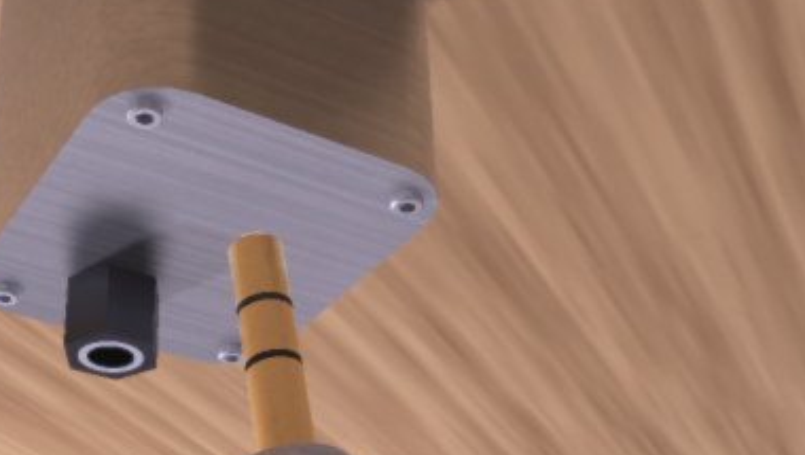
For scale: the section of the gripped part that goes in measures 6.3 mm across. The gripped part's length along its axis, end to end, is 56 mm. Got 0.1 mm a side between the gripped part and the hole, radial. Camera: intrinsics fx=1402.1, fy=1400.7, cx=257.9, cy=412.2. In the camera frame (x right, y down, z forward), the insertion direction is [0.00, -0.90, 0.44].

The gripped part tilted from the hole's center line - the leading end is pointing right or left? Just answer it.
Left

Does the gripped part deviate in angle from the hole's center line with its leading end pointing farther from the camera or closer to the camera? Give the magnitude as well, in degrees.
Farther, 4 degrees

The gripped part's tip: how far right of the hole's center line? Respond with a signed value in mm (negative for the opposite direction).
+17.5

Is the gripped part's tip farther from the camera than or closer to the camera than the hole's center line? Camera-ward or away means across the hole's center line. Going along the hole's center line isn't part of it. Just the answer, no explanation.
Closer

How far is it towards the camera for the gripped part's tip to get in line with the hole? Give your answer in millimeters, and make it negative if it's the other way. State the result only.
-32.0

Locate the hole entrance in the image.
[110, 356]

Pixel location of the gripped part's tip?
[254, 243]

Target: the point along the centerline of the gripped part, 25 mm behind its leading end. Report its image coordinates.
[284, 431]

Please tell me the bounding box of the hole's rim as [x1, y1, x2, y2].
[86, 345, 135, 367]

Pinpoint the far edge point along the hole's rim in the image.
[111, 368]

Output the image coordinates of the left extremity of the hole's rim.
[86, 356]

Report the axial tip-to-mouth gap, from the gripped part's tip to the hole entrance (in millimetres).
1.6 mm

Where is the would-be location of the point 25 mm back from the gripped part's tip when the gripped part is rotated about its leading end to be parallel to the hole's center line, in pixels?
[253, 439]

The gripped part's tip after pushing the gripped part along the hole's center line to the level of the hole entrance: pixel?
[254, 231]
